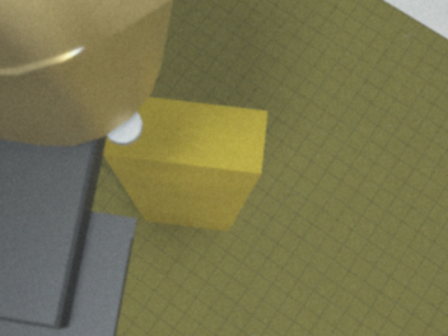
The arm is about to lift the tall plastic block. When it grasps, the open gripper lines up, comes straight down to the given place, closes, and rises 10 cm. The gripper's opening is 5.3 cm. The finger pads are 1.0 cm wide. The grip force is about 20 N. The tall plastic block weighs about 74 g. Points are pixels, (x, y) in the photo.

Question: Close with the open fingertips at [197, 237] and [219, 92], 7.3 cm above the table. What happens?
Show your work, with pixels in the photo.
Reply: Way in: clear.
The fingers overlap it by 4.8 cm from their tips.
Width at the pads: 1.7 cm
Once gripped, the pads press on it head-on.
Weight: about 74 g
Center of mass: [187, 182], 0.7 cm horizontally from the middle of where it's gripped
The pads can hold that.
Answer: It's held firmly, and lifts cleanly.
